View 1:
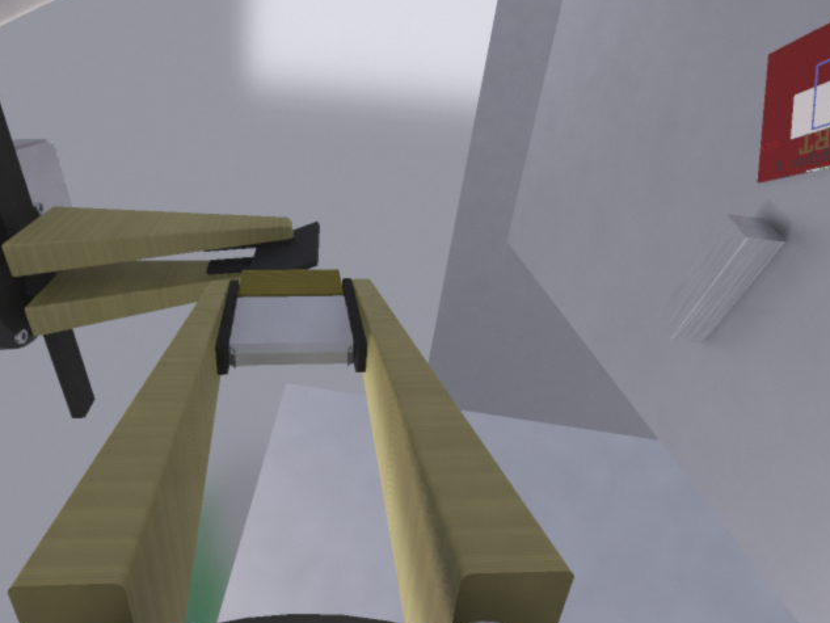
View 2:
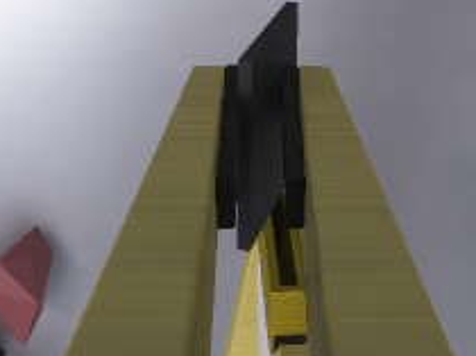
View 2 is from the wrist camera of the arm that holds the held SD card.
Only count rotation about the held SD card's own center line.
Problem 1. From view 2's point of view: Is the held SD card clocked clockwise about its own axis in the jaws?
Yes
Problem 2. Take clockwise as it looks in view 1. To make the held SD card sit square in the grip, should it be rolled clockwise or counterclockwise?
Clockwise
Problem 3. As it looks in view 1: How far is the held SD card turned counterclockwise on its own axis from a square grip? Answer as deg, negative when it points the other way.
18
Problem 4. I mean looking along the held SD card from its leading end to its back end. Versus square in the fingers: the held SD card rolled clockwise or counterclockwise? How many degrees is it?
Counterclockwise, 18 degrees
